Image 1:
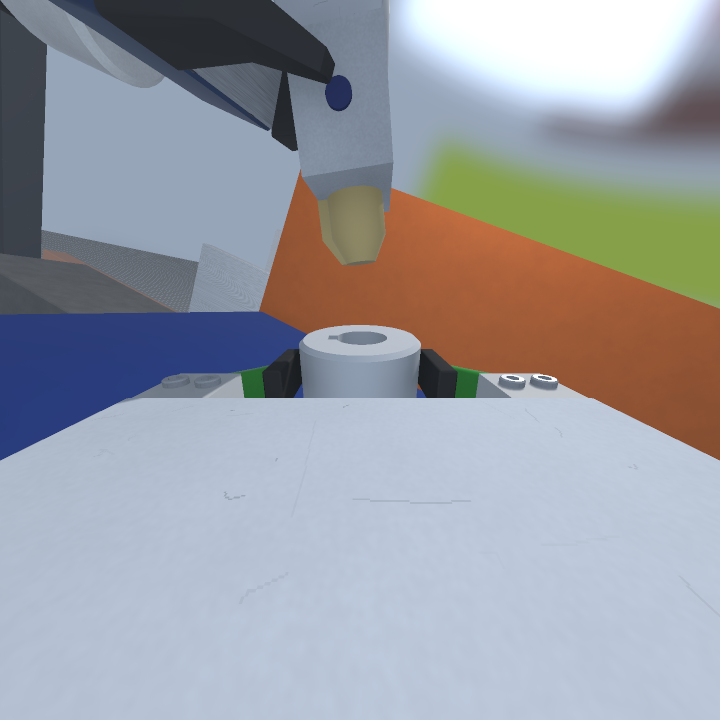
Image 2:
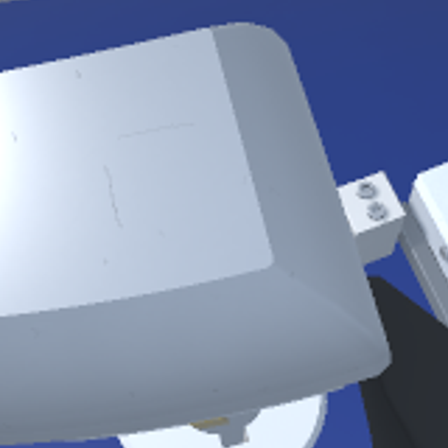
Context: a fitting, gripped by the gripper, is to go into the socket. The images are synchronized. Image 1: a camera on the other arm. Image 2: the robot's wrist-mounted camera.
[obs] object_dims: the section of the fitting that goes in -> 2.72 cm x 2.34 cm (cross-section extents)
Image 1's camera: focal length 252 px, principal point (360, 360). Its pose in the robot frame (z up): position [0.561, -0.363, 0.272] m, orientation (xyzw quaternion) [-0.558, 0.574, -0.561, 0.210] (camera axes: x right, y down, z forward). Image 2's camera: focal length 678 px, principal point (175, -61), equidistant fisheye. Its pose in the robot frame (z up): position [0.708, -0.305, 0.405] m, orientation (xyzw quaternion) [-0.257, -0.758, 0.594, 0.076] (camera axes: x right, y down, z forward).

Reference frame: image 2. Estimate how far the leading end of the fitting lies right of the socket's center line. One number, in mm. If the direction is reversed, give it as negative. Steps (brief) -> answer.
Leading end at (204, 364), socket at (219, 391)
Gap along the axis ≈ 33.4 mm
Pushed straight in, it lands at (207, 396)
Its miss has a component of 12.3 px left
Scale that way ≈ 3.8 px/mm
Offset = 12.3 / 3.8 = 3.2 mm
Answer: -3.2
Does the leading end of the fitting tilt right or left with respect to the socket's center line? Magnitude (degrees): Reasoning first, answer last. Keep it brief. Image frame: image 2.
Leading end at (204, 364)
50 mm back along its center line: (173, 322)
If it were straight, that would be at (198, 284)
The difference has a component of 24.7 px left
At about 6.36 px/mm, that's 24.7 / 6.36 = 3.9 mm
Its tail end leans asin(3.9 / 50) = 4° that way, so its leading end points right
Answer: right, 4 degrees
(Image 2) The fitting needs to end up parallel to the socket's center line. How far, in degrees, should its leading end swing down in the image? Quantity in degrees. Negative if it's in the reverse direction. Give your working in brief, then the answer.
Leading end at (204, 364)
50 mm back along its center line: (173, 322)
If it were straight, that would be at (198, 284)
The difference has a component of 36.4 px down in the image
At about 5.67 px/mm, that's 36.4 / 5.67 = 6.4 mm
Its tail end leans asin(6.4 / 50) = 7° that way, so its leading end points up in the image
Answer: 7
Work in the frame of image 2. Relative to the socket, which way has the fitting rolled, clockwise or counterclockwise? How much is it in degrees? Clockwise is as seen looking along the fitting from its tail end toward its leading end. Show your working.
Across its leading end, its midline runs from (176, 370) to (233, 358)
Matched to the socket, that would run from (176, 372) to (232, 356)
So it's rolled about 5° clockwise
Answer: clockwise, 5 degrees
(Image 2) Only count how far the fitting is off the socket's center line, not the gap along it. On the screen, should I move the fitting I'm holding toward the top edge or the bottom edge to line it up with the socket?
top
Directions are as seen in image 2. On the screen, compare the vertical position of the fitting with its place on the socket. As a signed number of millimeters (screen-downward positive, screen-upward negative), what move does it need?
-1.1 mm
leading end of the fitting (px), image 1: (361, 263)
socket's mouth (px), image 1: (361, 337)
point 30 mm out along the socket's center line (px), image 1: (361, 271)
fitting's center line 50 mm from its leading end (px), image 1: (348, 130)
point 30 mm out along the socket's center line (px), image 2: (219, 363)
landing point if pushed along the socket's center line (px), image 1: (361, 335)
